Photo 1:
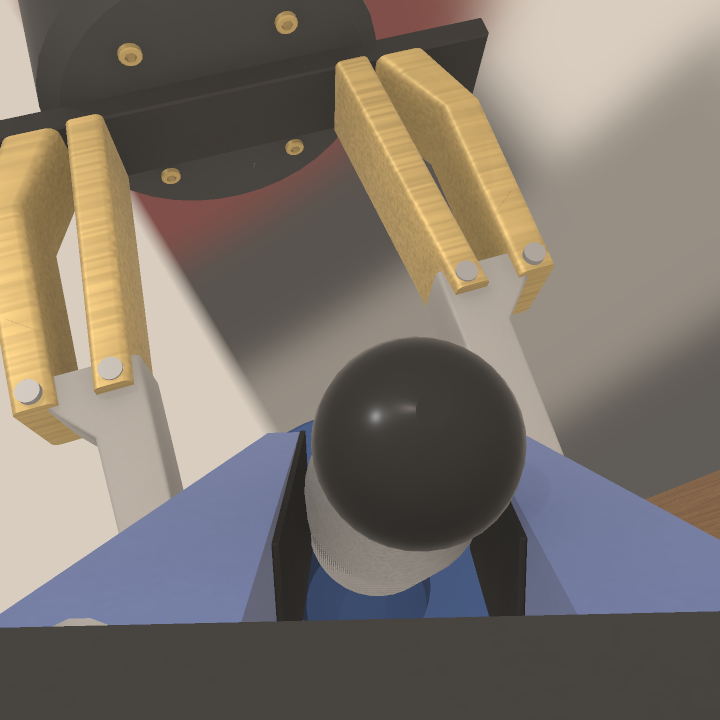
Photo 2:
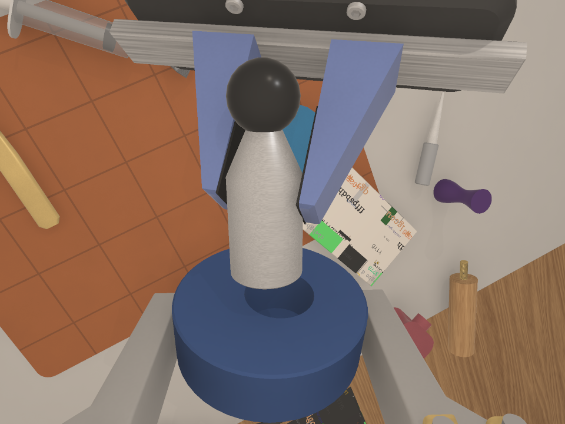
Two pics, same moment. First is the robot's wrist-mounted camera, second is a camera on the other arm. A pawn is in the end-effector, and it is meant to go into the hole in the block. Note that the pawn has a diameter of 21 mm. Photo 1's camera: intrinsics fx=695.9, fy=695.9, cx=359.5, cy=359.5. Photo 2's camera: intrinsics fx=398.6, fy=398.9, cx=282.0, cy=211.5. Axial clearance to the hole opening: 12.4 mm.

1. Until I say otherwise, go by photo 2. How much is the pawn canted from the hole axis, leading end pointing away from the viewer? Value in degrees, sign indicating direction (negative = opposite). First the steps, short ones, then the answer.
If it were straight, the pawn would be seen about 52° from end-on
It's seen about 62° from end-on
Its back end leans 62 - 52 = 10° away from the viewer, so its leading end points toward the viewer
So: -10
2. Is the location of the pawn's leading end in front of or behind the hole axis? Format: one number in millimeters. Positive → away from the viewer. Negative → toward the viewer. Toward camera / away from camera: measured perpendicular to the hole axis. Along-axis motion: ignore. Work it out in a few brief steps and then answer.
Photo 2: leading end at x=266, y=271, hole at x=279, y=293
Photo 1: leading end at x=376, y=525, hole at x=362, y=583
Let g be the gap along the axis, d the offset away from photo 2's camera, and s the offset to the right in photo 2
s ≈ -4.3 mm
In photo 2 it looks 6.0 mm out along the axis: 0.76 g + 0.65 d + 0.01 s = 6.0
In photo 1 it looks 8.0 mm out along the axis: 0.21 g - 0.97 d - 0.08 s = 8.0
Solving: g = 12.4 mm, d = -5.2 mm
So: -5.2
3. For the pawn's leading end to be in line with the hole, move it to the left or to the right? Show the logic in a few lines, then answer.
Leading end at x=266, y=271, hole at x=279, y=293
Gap along the axis ≈ 12.4 mm
Pushed straight in, it lands at x=265, y=303
Its miss has a component of 13.5 px to the left
Scale that way ≈ 3.17 px/mm
Offset = 13.5 / 3.17 = 4.3 mm
So: Right
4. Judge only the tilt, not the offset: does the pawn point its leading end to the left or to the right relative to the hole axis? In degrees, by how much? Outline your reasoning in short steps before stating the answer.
Leading end at x=266, y=271
50 mm back along its center line: x=263, y=95
If it were straight, that would be at x=273, y=100
The difference has a component of 11.0 px to the left
At about 4.11 px/mm, that's 11.0 / 4.11 = 2.7 mm
Its back end leans asin(2.7 / 50) = 3° that way, so its leading end points to the right
So: Right, 3 degrees
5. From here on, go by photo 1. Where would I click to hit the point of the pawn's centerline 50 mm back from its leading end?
x=418, y=441
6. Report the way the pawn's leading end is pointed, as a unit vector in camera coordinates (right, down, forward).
[-0.05, 0.37, 0.93]
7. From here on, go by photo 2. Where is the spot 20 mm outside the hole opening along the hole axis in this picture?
x=282, y=241
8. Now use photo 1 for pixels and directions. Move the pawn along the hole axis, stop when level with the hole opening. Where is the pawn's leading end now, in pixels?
x=378, y=546
